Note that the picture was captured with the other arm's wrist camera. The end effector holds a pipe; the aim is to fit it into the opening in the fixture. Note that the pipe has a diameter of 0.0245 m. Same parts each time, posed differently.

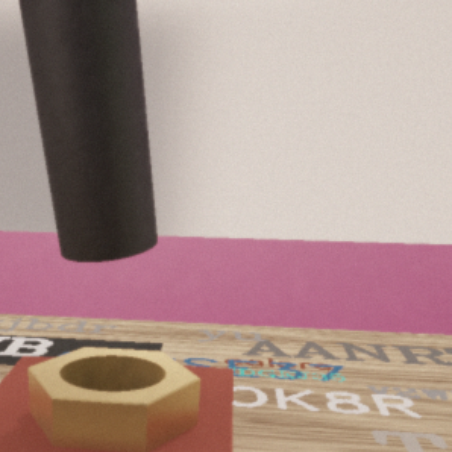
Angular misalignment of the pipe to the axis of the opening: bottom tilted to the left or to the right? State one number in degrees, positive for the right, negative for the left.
+8

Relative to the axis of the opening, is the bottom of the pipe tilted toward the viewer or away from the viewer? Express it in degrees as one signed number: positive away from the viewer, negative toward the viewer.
+6

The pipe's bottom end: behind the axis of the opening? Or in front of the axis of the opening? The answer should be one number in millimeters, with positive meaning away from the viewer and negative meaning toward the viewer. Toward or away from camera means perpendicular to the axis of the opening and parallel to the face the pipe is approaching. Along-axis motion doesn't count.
+5.0
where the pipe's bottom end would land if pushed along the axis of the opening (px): [108, 365]

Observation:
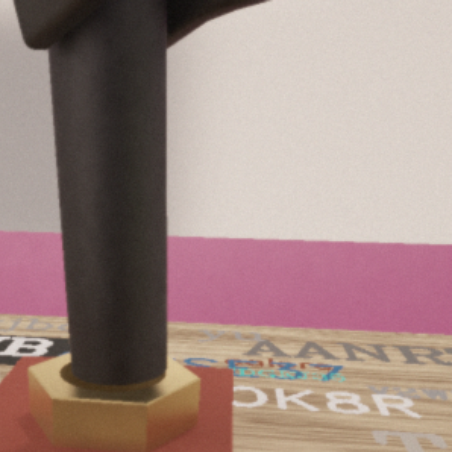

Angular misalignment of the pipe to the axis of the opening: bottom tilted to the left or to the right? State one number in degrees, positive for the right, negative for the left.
+3

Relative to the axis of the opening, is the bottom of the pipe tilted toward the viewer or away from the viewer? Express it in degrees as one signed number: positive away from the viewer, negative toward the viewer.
+1

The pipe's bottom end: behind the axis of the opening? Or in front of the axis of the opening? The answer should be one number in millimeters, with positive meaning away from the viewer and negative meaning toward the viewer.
-5.4
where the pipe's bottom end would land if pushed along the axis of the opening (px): [119, 379]

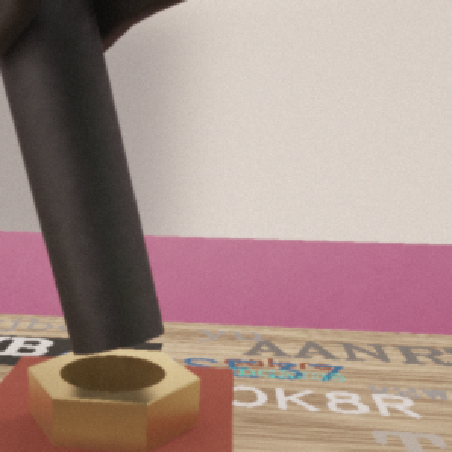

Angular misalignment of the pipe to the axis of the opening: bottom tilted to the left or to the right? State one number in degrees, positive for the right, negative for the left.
+14

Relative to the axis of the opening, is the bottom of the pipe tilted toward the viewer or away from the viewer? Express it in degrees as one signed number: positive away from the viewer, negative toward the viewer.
-10

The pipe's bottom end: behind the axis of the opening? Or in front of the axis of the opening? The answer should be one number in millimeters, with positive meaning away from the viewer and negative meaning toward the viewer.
+1.4
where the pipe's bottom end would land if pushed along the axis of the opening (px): [118, 370]

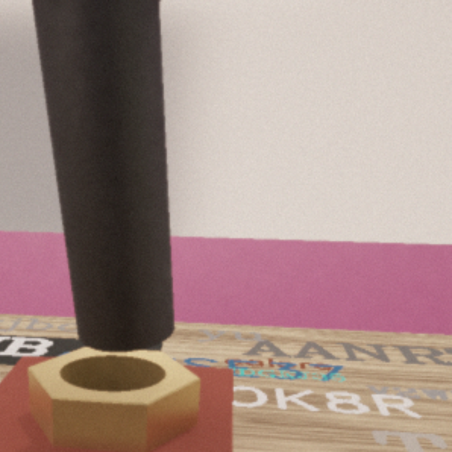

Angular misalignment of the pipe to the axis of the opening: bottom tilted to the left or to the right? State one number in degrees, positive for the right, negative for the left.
+6

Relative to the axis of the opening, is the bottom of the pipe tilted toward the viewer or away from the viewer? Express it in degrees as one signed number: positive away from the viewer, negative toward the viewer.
+9

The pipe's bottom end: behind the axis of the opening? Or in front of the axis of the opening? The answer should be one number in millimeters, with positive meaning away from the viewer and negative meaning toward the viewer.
-3.0
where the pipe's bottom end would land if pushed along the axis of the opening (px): [125, 376]

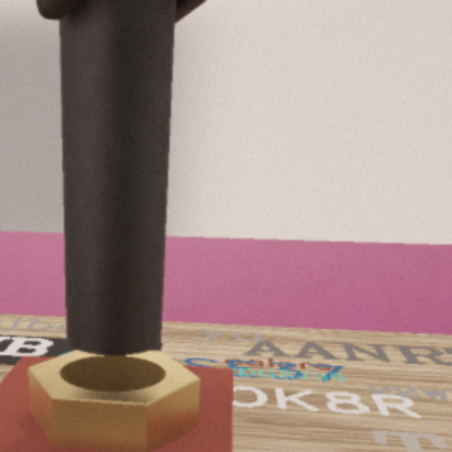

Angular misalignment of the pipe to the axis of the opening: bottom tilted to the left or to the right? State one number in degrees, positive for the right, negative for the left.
0

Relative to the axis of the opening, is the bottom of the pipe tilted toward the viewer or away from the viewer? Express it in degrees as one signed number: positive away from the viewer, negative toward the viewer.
0

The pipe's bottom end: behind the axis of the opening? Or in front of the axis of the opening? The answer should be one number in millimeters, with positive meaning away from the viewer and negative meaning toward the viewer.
-0.2
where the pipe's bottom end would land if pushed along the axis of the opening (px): [113, 372]

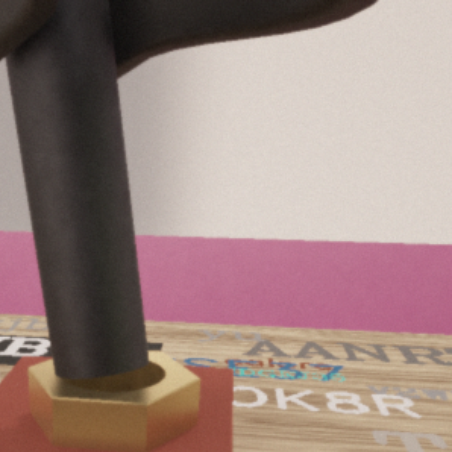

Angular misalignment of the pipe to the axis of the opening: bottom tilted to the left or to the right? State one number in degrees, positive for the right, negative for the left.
+8

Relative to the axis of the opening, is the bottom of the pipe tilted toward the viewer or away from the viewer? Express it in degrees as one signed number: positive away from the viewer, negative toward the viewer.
-9

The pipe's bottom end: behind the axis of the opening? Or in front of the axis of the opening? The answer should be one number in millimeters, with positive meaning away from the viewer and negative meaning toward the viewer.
-3.6
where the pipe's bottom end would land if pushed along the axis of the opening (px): [101, 376]

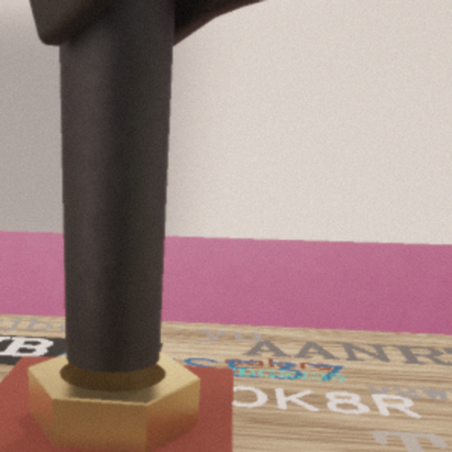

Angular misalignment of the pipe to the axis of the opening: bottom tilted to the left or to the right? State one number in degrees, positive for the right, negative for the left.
0

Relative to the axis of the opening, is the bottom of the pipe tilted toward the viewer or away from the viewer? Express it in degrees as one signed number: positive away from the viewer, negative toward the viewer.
0

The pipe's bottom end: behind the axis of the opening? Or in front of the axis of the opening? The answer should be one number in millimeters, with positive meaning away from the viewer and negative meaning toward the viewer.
0.0
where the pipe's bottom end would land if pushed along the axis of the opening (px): [112, 372]

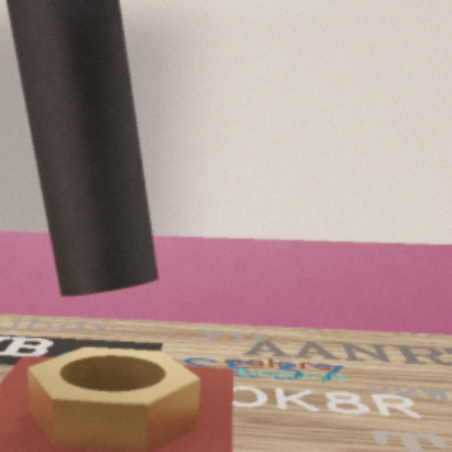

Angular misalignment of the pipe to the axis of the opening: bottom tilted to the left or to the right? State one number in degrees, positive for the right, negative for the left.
+10

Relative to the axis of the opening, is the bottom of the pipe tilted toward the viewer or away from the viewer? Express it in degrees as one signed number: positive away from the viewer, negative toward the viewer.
-9

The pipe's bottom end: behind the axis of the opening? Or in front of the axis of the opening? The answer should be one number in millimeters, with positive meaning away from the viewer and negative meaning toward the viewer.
-2.0
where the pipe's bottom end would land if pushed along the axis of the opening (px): [108, 374]
